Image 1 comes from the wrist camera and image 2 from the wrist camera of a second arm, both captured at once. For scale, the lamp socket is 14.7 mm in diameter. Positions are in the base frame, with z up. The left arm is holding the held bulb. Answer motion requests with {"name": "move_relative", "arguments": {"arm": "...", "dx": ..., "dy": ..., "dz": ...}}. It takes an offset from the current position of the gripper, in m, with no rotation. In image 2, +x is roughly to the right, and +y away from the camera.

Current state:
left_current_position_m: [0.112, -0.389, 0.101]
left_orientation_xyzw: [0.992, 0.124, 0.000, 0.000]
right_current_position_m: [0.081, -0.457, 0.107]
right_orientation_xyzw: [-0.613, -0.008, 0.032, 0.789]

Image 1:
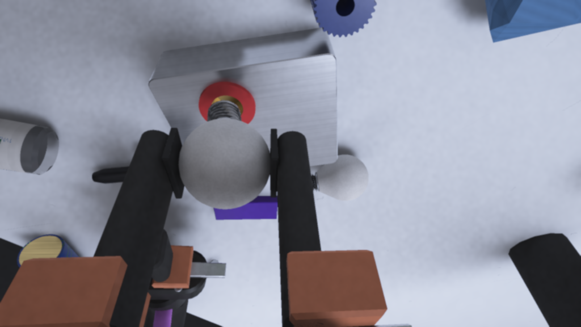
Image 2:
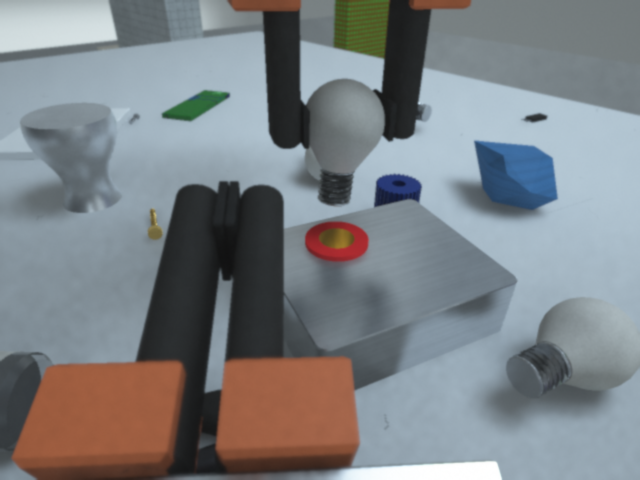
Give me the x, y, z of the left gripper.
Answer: [0.112, -0.389, 0.101]

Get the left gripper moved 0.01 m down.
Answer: {"name": "move_relative", "arguments": {"arm": "left", "dx": 0.000, "dy": 0.000, "dz": -0.010}}

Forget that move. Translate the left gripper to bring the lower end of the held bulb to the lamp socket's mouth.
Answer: {"name": "move_relative", "arguments": {"arm": "left", "dx": 0.001, "dy": -0.007, "dz": -0.014}}
